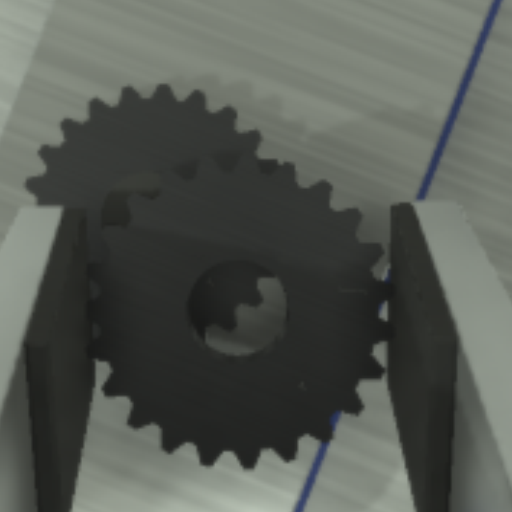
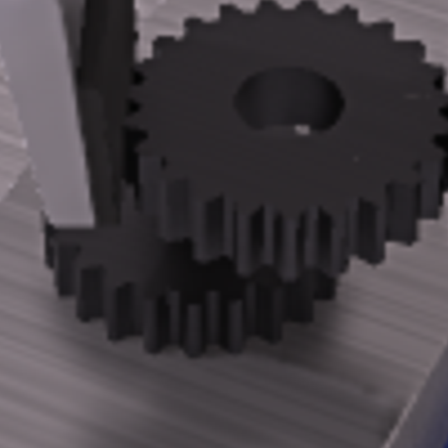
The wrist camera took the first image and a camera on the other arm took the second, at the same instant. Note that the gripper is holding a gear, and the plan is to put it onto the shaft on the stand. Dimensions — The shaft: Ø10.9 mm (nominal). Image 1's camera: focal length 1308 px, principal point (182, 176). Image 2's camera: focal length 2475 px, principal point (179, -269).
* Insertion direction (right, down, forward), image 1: [0.05, 0.03, 1.00]
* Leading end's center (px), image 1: (237, 306)
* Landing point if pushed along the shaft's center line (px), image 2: (287, 174)

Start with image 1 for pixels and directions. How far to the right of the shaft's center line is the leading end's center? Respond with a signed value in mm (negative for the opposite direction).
+11
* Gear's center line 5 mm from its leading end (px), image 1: (237, 309)
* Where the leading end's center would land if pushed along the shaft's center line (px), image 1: (237, 305)
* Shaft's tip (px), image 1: (146, 218)

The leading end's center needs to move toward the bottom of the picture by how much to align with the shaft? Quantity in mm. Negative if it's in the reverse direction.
-10

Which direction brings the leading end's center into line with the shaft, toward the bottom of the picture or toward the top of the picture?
Up
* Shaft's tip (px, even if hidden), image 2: (195, 104)
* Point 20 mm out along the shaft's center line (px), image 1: (131, 219)
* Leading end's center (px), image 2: (287, 161)
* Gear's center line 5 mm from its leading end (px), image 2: (288, 124)
